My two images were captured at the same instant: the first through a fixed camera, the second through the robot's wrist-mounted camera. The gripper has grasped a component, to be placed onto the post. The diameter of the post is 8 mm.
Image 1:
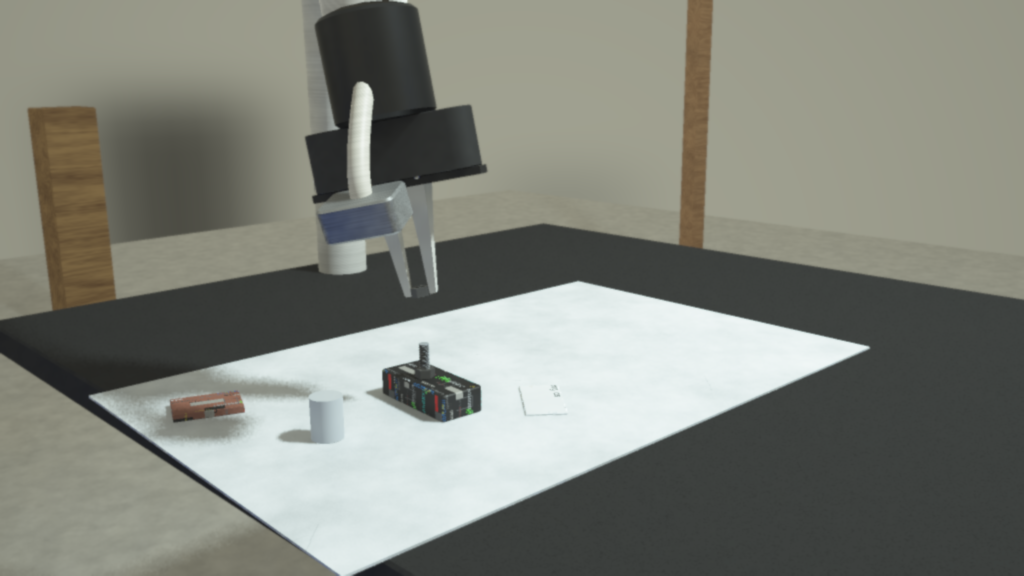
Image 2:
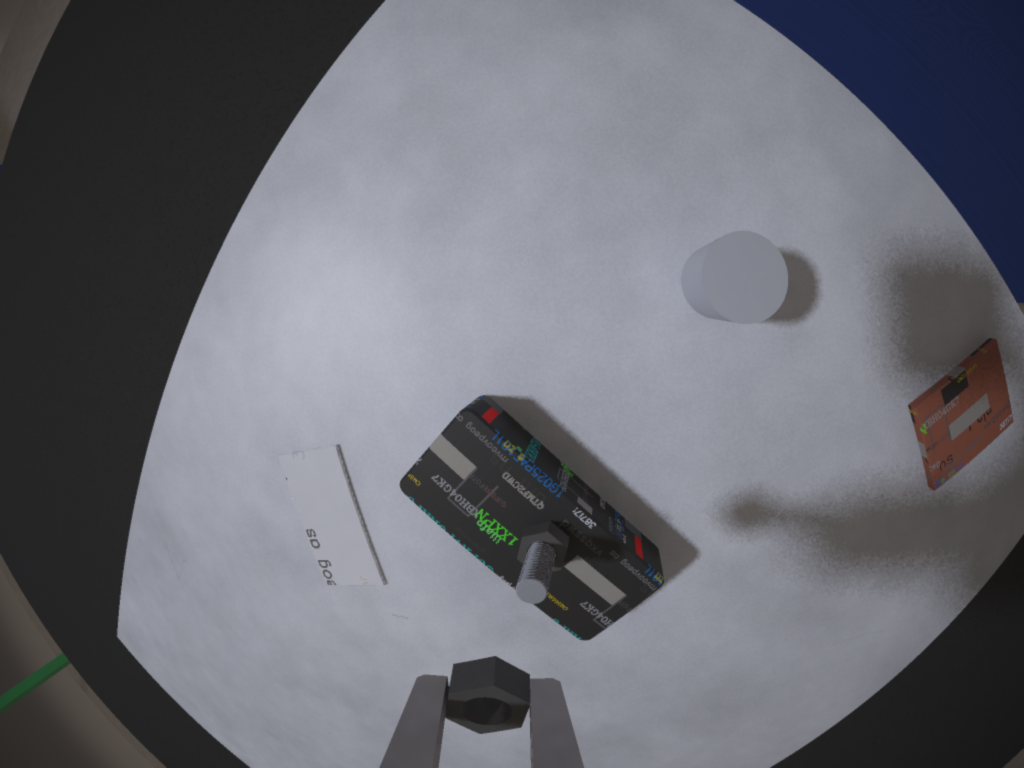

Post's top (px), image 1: (423, 343)
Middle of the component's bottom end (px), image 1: (422, 296)
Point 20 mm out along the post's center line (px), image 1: (423, 316)
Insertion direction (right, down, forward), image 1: [0.00, 0.97, 0.23]
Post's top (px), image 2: (531, 592)
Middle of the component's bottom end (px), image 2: (488, 681)
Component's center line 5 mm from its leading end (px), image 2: (487, 703)
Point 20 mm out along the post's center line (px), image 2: (515, 645)
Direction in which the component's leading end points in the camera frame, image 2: [0.01, -0.24, 0.97]
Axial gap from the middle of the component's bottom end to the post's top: 37.1 mm
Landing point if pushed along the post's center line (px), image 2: (525, 570)
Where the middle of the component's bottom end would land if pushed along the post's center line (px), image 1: (423, 345)
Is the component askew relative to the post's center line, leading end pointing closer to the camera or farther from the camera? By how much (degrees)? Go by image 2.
Closer, 1°
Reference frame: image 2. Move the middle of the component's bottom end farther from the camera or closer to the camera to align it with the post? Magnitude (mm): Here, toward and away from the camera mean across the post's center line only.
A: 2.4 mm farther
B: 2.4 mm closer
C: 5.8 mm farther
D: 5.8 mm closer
C
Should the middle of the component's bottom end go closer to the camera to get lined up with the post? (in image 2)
No
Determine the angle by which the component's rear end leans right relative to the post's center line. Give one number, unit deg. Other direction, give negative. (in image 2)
11
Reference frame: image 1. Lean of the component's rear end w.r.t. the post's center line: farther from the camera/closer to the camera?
Farther
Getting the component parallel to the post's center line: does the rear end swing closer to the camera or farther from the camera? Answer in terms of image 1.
Closer
